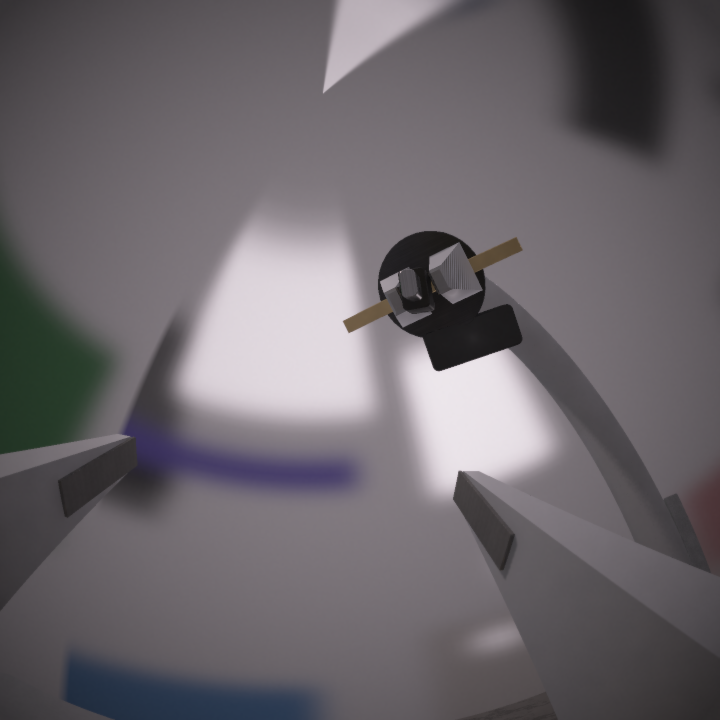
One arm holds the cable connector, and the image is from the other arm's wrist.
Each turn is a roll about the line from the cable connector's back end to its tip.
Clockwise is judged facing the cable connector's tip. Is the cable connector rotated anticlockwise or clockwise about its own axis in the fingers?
clockwise

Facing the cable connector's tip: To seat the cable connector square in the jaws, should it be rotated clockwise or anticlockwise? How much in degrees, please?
anticlockwise, 16 degrees
